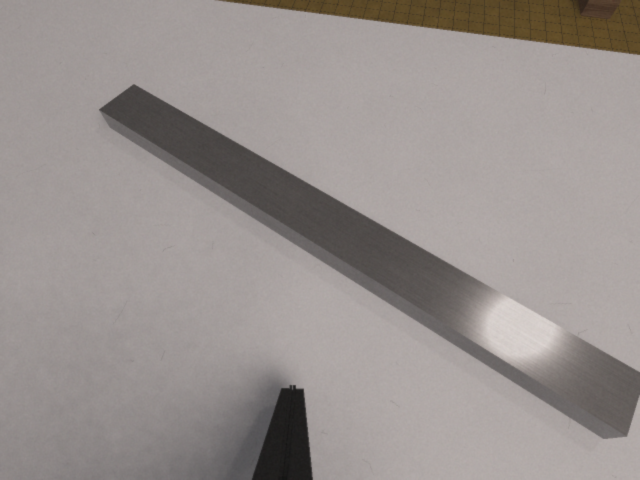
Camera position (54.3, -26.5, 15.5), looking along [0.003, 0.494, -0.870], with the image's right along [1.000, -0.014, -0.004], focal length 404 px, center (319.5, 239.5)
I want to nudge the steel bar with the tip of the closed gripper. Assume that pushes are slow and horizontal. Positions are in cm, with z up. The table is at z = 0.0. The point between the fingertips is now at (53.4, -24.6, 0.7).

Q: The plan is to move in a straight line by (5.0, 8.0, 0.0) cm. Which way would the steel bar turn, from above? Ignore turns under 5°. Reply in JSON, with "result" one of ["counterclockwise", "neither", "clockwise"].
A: {"result": "counterclockwise"}

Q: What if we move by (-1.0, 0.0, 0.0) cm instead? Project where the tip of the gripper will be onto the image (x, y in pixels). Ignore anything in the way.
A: (265, 404)
